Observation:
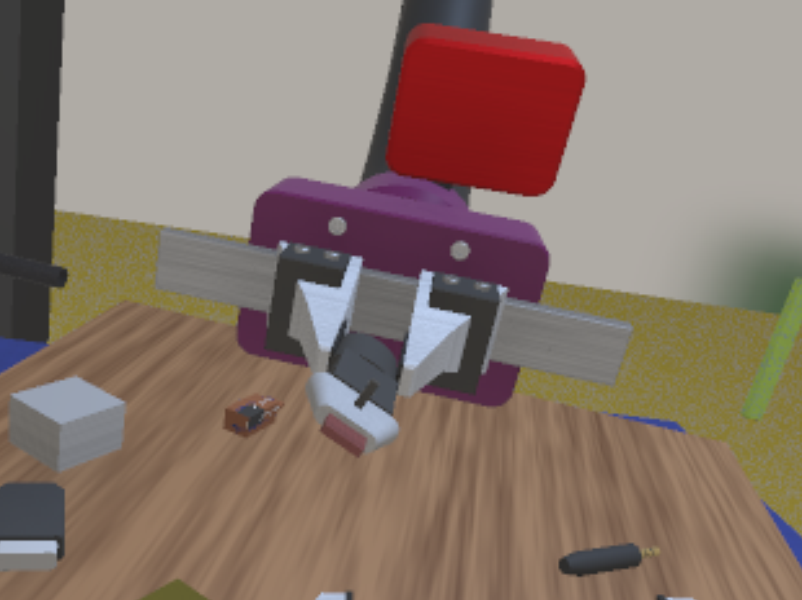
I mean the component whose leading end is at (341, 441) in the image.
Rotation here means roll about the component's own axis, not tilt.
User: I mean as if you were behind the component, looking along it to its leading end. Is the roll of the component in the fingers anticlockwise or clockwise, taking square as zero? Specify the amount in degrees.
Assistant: Anticlockwise, 23°
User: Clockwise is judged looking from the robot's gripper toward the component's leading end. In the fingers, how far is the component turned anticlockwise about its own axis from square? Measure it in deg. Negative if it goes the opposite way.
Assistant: +23
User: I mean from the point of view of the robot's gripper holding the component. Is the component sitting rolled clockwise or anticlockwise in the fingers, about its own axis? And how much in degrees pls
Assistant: Anticlockwise, 23°
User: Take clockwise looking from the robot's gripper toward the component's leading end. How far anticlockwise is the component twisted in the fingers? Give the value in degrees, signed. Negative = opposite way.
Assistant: +23
